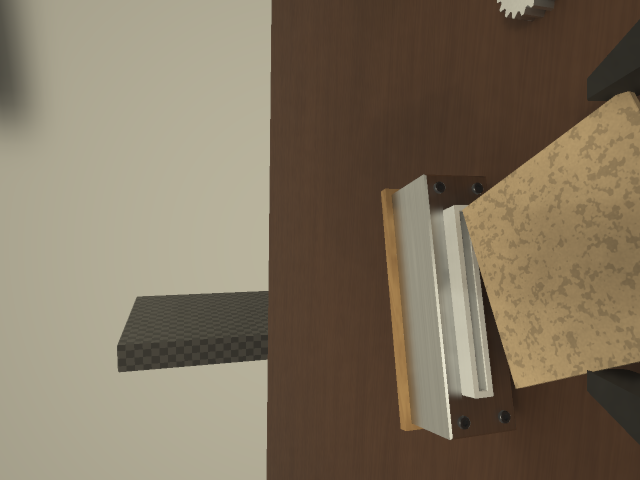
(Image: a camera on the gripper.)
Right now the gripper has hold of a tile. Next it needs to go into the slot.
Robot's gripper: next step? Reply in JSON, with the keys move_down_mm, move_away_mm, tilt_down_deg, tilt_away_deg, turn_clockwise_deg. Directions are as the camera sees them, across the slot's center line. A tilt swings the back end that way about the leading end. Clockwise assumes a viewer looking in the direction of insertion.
{"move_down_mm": 1.5, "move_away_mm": -0.5, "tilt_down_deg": 15, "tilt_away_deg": -10, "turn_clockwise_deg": -1}
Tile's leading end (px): [489, 292]
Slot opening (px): [473, 298]
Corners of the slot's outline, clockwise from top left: [459, 211], [467, 211], [487, 390], [479, 391]
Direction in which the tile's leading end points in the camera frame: [-0.39, 0.42, 0.82]
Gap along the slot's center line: 8.8 mm
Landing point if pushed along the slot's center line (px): [473, 293]
